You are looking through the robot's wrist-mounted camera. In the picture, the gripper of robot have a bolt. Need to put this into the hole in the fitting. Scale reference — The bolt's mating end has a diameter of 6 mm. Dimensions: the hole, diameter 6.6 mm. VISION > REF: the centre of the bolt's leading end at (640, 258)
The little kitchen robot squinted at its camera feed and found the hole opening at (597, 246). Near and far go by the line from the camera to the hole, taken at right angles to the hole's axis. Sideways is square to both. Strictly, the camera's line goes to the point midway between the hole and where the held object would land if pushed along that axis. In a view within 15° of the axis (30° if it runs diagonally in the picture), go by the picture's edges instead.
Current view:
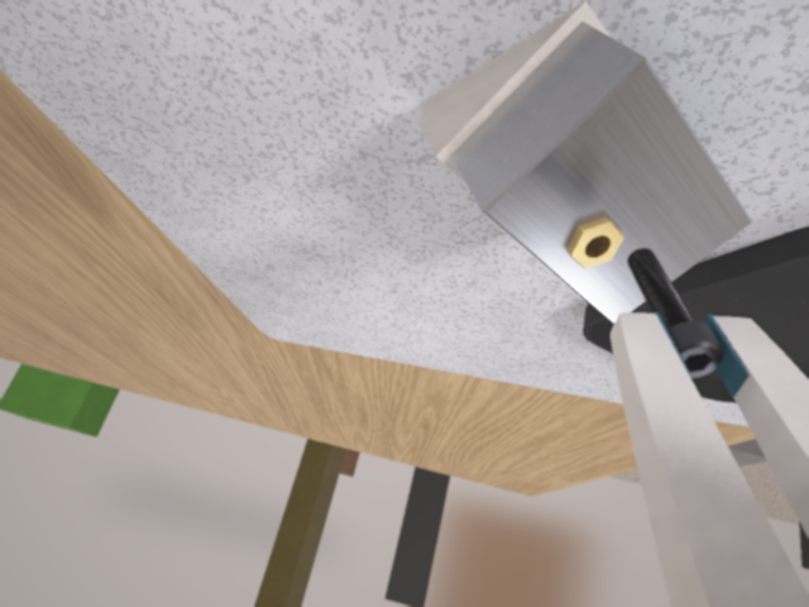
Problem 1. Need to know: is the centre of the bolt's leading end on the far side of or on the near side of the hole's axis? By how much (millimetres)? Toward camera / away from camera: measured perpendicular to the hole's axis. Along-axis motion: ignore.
0 mm
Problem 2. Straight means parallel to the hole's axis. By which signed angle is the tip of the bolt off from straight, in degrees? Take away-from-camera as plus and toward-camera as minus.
+8°
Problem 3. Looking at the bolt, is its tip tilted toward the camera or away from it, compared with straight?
away
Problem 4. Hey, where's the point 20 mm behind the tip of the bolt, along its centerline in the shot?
(673, 319)
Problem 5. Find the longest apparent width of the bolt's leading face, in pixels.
29
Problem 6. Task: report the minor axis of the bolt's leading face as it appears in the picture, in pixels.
20
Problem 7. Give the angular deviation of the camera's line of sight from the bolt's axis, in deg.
41
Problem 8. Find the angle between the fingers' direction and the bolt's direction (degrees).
0
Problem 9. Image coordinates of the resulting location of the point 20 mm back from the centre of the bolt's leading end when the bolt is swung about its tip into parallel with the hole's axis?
(693, 318)
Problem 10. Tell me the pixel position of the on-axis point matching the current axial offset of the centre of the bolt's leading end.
(619, 273)
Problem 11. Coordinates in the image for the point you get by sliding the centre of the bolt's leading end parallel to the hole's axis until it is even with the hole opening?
(617, 231)
